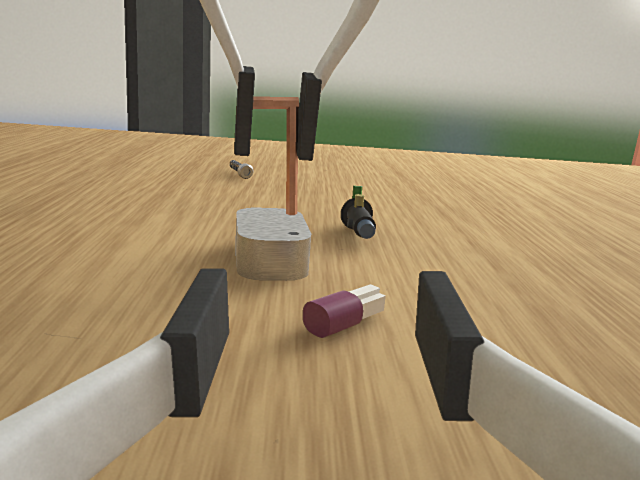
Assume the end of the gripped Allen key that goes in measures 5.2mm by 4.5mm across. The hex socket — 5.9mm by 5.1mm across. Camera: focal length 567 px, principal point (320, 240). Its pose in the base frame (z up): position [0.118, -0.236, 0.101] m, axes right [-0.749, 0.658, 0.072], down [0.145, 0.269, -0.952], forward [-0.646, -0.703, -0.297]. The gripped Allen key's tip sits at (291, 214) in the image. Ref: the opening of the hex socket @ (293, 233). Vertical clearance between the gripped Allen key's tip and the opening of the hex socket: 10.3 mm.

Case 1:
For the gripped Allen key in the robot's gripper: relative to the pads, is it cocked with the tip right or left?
Right

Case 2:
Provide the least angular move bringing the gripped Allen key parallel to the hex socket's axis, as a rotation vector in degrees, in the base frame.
[-2, -2, 0]

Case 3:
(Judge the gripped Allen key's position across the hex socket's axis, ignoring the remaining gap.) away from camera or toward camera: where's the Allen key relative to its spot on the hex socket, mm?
toward camera, 3.5 mm

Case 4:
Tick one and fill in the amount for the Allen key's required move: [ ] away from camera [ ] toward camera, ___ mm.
Away from camera, 3.5 mm

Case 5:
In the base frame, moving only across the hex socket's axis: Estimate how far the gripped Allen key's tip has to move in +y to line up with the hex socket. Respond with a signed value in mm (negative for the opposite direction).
-1.7

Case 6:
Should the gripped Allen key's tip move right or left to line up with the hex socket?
Right

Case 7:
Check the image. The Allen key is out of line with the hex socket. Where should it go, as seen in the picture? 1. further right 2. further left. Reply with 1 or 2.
1

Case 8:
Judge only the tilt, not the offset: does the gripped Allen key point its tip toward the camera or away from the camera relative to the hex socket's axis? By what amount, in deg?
0 degrees

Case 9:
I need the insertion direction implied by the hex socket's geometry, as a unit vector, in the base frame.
[0.00, 0.00, -1.00]

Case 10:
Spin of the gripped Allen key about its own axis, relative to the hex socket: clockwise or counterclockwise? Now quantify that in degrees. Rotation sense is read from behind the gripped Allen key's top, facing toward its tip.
Unclear from this view: probably between 9 degrees clockwise and 33 degrees counterclockwise. A closer look or another angle would help.

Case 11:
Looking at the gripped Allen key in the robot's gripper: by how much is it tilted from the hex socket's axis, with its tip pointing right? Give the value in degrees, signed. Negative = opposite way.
+3

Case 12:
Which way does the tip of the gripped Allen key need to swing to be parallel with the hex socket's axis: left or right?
Left

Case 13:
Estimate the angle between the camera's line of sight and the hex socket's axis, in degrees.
73 degrees

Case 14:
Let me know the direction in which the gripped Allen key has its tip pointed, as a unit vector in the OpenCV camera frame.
[-0.02, 0.95, 0.30]

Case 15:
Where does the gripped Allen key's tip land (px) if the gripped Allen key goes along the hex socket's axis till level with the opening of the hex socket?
(290, 235)

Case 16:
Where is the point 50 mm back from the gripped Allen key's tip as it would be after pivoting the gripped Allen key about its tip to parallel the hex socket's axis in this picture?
(298, 104)
